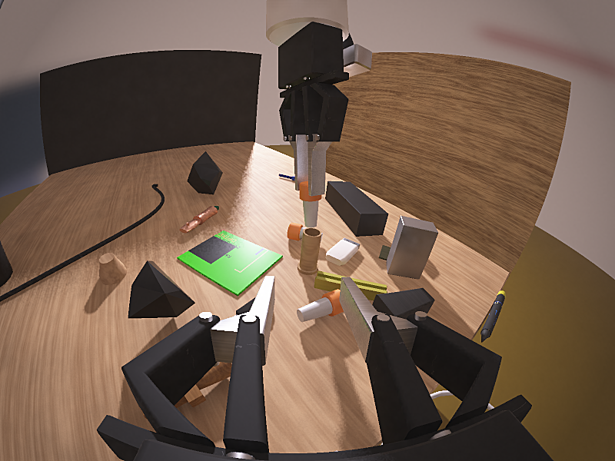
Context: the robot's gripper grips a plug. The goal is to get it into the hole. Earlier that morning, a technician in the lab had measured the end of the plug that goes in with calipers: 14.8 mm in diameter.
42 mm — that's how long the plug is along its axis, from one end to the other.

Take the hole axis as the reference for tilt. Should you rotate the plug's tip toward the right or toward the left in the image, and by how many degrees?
Toward the left, 7°

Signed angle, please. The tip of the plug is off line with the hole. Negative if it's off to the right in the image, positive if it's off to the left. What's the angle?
-7°

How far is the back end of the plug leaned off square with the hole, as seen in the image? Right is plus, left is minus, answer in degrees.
-7°

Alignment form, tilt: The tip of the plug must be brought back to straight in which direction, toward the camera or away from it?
The tip must be brought back 7° away from the camera.

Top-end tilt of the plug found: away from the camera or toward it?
The top end is tilted 7° away from the camera.

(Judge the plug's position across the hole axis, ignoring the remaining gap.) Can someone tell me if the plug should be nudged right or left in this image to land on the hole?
It should be nudged right.
